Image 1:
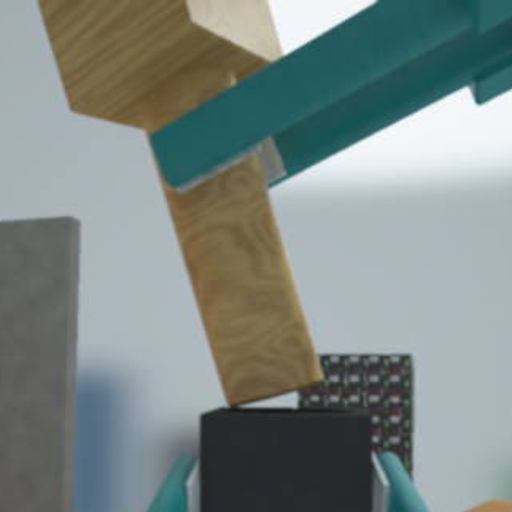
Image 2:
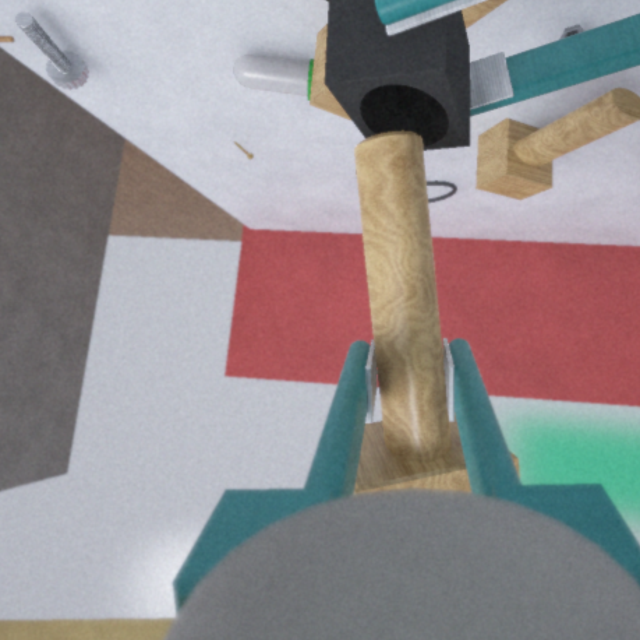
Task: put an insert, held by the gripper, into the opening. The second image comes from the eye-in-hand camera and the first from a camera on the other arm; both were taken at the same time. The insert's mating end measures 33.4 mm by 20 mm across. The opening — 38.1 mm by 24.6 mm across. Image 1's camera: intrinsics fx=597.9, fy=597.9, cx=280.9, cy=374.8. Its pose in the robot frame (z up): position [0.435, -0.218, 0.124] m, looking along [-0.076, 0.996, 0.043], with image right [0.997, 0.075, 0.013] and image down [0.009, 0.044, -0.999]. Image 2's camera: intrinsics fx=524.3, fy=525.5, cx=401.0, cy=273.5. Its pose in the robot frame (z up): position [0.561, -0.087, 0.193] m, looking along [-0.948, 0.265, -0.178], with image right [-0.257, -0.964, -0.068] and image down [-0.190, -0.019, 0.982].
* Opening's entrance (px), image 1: (289, 410)
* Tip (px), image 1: (274, 395)
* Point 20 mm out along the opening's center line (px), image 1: (289, 340)
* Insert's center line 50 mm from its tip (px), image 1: (226, 233)
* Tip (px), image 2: (386, 141)
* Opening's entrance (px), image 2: (405, 119)
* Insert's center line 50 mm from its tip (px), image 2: (403, 306)
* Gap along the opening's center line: 4.0 mm
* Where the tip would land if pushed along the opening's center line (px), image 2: (387, 129)
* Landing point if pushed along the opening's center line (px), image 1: (274, 408)

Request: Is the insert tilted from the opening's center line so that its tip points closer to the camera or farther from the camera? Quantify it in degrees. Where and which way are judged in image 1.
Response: Farther, 2°

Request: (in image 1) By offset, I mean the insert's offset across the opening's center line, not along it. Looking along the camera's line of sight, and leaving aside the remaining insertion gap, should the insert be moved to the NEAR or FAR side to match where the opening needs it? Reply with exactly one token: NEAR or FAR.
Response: NEAR

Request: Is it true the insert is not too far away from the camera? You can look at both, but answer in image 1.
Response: No

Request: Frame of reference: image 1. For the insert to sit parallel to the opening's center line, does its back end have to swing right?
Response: Yes

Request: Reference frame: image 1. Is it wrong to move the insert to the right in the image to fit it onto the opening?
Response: No

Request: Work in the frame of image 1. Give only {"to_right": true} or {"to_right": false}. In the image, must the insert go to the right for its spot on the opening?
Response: {"to_right": true}

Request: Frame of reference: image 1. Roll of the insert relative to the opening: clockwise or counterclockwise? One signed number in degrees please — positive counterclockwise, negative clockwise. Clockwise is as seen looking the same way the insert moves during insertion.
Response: -28

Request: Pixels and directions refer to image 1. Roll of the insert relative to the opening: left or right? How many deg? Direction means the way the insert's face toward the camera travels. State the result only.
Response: Left, 28°

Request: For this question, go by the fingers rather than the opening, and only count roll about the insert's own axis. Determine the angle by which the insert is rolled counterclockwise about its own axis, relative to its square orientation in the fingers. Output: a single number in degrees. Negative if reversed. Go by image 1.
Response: -14

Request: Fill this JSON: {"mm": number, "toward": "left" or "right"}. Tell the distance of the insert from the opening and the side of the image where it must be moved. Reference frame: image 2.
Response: {"mm": 5.4, "toward": "right"}

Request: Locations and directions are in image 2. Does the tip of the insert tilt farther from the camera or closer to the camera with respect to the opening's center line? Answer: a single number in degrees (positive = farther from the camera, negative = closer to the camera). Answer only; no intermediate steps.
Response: -15
